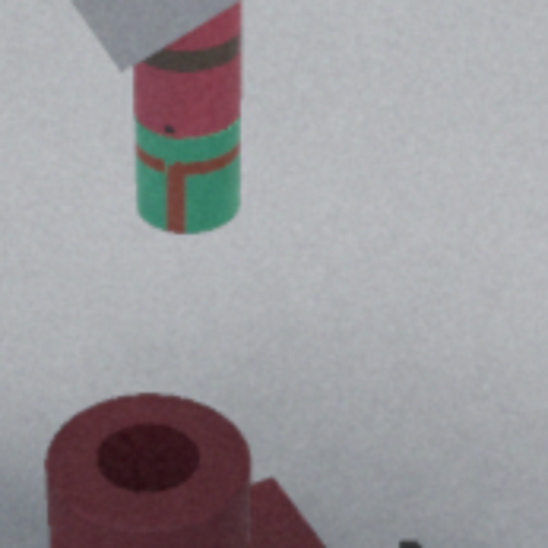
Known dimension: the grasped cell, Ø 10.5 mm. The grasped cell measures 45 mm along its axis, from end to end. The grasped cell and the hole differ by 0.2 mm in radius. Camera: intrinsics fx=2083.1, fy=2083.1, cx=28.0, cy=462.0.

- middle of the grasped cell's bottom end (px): [187, 207]
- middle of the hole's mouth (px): [147, 457]
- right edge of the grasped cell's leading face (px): [238, 206]
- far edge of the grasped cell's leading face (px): [187, 180]
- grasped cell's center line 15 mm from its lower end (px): [187, 77]
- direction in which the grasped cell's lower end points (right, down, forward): [0.05, 0.76, 0.65]
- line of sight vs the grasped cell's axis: 57 degrees
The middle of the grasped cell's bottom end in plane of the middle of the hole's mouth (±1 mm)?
no
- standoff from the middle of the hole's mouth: 24.4 mm
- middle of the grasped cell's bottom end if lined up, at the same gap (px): [144, 272]
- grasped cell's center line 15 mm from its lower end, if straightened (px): [188, 79]
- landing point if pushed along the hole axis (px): [187, 391]
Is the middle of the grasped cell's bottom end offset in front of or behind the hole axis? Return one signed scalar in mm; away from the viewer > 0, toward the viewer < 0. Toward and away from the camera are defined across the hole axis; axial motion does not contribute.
10.6
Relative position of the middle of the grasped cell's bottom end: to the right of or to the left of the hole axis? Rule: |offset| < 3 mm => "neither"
right
